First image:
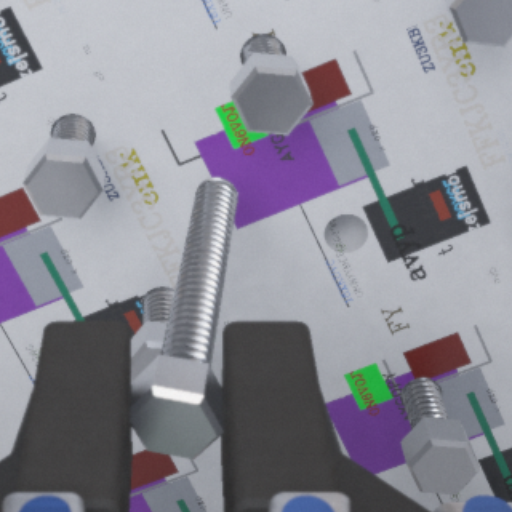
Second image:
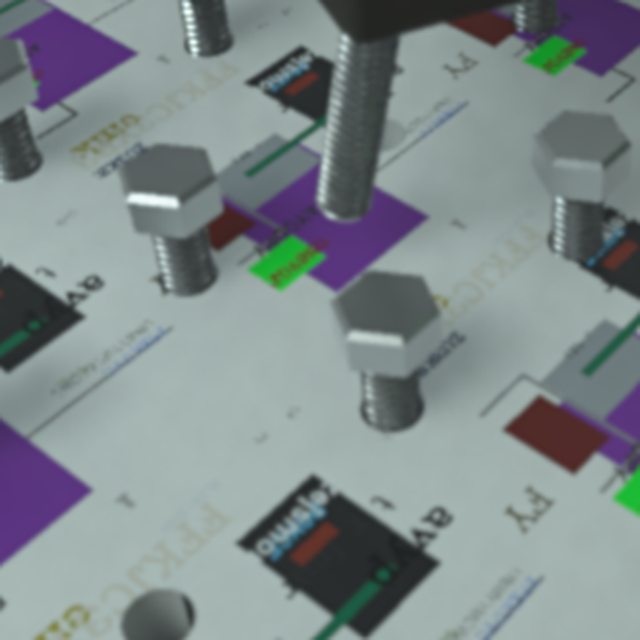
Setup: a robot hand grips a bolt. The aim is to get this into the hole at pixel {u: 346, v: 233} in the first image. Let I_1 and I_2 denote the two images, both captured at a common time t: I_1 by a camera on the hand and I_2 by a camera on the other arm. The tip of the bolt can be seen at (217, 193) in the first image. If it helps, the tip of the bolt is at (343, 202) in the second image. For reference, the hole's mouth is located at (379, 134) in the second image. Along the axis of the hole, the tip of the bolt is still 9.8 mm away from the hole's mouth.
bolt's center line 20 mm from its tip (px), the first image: (198, 295)
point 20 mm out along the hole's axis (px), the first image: (368, 316)
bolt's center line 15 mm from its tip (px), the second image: (359, 101)
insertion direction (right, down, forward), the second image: [-0.02, 0.70, 0.71]
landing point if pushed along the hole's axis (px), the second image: (349, 267)
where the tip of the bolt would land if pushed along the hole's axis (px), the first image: (214, 159)
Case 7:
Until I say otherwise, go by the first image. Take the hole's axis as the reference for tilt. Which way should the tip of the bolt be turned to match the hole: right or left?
Left
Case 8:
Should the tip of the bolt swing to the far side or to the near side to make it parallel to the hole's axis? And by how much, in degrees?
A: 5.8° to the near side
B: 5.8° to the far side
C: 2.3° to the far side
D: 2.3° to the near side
B
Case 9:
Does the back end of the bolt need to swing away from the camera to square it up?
No
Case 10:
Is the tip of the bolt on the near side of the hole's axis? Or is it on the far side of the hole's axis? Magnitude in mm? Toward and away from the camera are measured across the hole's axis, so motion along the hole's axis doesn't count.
near side, 15.7 mm
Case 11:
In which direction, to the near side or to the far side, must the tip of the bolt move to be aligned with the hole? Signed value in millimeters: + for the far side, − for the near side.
+15.7
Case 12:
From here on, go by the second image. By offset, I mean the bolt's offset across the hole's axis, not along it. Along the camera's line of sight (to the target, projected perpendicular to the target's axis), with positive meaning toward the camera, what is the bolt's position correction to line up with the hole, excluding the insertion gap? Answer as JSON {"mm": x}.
{"mm": -22.9}
